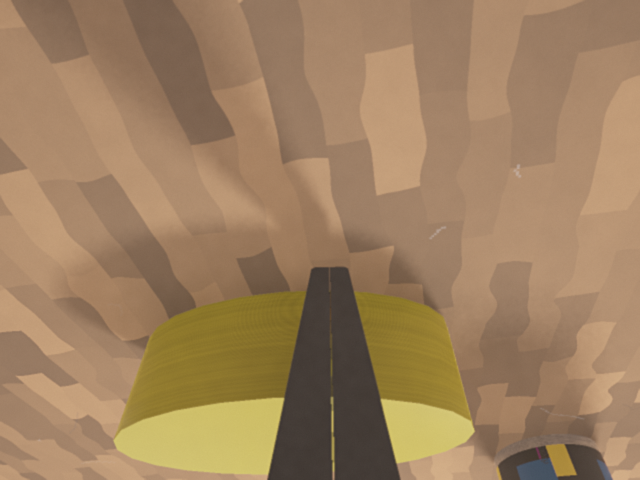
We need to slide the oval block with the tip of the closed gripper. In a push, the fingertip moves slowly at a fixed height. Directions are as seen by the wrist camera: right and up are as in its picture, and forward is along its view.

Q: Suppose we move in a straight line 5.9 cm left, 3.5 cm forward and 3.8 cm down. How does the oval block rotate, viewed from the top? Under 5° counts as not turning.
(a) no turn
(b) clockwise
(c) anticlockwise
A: c
